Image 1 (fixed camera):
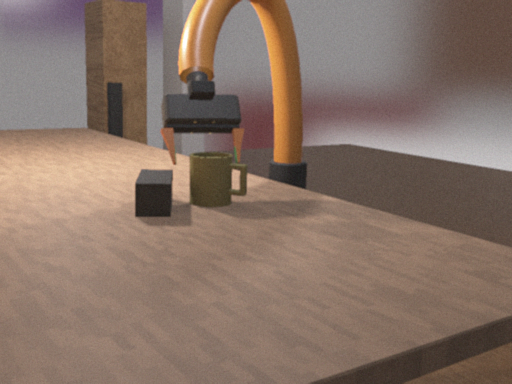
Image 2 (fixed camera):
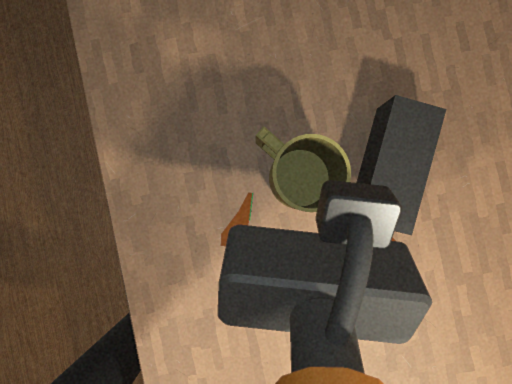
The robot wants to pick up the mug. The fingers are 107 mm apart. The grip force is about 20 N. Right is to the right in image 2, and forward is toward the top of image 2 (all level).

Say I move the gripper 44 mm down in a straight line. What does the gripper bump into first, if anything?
The block
